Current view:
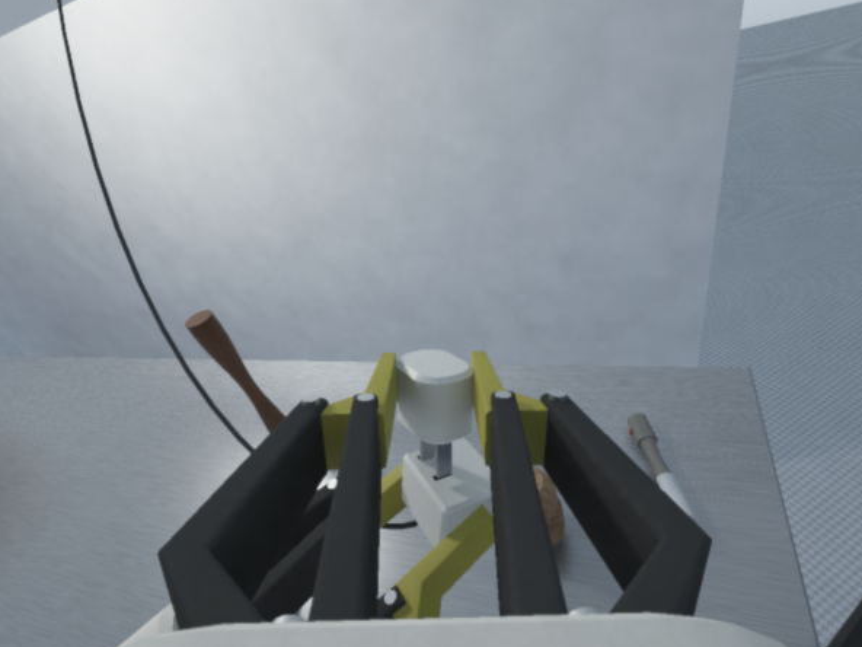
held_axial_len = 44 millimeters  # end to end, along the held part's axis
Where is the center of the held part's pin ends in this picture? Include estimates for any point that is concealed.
(435, 466)
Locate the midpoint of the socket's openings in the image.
(433, 465)
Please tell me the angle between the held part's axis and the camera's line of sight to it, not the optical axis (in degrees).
56°
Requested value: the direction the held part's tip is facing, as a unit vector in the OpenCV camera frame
[0.01, 0.94, 0.34]
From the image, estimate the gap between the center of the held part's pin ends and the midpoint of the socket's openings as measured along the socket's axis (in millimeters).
1.3 mm
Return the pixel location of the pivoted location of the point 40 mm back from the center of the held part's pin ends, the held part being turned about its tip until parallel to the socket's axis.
(443, 380)
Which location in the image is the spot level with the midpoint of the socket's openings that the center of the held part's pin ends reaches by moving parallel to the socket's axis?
(435, 469)
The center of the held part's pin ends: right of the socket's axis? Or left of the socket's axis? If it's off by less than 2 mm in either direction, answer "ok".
ok
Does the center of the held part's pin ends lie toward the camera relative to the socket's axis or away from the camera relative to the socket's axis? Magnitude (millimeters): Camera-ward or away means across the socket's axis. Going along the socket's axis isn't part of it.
Toward, 2.1 mm
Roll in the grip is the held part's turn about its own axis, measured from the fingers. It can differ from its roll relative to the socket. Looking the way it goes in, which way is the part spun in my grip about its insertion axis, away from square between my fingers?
Counterclockwise
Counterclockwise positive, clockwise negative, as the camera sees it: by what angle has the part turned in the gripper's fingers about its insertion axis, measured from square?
30°
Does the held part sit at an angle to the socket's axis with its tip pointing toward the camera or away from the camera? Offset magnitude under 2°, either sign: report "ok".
Toward
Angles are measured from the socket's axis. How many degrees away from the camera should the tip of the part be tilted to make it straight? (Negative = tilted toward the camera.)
8°
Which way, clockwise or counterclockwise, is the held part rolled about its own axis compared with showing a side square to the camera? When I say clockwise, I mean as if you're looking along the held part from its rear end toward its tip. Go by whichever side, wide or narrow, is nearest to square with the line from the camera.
Counterclockwise
